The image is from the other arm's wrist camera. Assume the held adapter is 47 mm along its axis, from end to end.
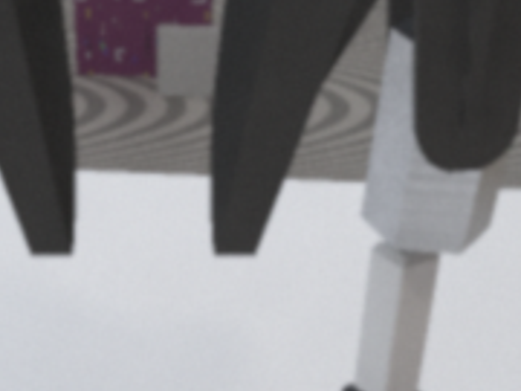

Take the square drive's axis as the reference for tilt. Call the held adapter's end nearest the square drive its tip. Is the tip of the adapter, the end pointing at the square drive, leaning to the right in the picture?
No

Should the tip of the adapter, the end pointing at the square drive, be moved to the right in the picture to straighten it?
Yes

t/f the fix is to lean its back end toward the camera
false

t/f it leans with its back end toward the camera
true

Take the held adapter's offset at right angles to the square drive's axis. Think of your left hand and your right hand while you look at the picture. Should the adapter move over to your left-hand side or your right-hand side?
It should move over to the left-hand side.

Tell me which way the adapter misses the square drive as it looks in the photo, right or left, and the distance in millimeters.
Right, 3.4 millimeters

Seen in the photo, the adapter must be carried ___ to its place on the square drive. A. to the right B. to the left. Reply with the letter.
B
